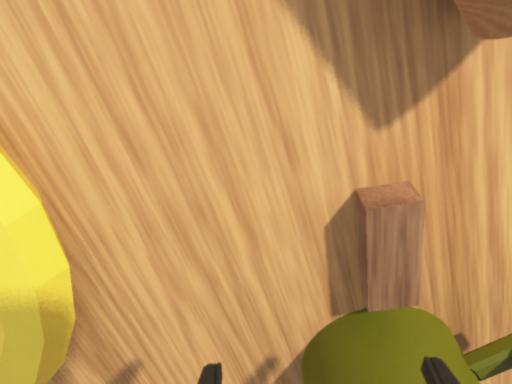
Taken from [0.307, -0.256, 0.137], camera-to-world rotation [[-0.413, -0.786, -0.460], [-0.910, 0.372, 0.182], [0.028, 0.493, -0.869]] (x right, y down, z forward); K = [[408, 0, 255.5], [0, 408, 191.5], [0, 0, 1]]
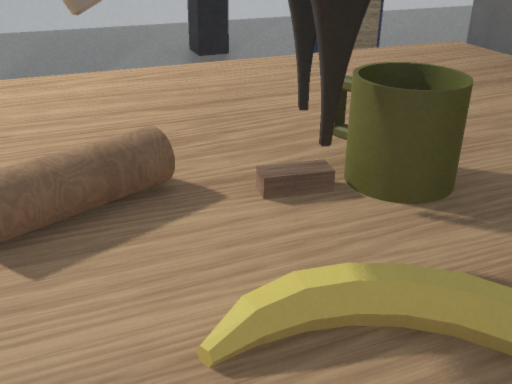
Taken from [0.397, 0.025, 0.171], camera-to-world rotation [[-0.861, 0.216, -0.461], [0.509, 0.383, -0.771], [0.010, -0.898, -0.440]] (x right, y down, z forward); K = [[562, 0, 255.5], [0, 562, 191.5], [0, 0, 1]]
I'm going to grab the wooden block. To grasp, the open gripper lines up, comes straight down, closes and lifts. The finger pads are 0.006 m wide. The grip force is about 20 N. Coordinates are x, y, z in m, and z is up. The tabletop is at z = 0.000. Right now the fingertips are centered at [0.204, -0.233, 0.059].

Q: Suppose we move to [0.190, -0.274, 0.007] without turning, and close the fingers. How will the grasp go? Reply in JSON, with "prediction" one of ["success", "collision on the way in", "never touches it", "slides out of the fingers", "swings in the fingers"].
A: {"prediction": "success"}

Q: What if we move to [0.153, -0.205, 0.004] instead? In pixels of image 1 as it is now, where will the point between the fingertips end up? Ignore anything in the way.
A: [284, 346]

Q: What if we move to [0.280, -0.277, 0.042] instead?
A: [381, 42]

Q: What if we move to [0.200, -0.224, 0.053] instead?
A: [296, 363]
